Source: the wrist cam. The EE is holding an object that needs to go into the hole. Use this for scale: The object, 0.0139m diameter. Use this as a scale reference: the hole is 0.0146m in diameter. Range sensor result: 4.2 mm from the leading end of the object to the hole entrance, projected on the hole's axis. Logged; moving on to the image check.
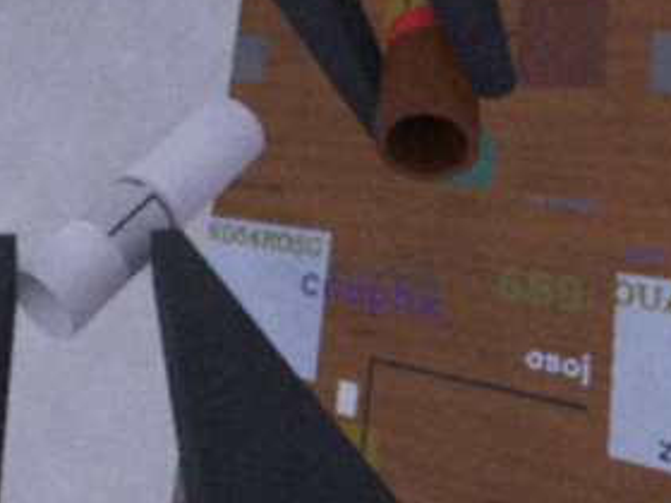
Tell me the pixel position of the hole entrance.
[426, 144]
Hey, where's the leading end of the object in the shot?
[235, 125]
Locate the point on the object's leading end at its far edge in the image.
[233, 148]
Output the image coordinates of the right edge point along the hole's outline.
[468, 152]
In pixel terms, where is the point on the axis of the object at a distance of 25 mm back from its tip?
[156, 199]
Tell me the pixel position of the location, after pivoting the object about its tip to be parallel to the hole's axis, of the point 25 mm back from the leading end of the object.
[209, 218]
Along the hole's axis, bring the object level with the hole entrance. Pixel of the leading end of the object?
[239, 111]
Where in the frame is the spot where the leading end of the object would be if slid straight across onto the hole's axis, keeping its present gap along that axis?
[425, 159]
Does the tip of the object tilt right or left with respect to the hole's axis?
right
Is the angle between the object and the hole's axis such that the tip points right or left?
right
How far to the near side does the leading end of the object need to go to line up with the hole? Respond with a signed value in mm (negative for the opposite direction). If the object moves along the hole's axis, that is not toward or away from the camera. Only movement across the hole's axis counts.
0
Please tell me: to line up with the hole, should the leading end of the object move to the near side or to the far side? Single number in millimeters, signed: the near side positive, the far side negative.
0
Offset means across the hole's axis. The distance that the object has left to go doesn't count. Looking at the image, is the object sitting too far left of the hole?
Yes
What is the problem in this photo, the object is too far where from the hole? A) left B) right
A
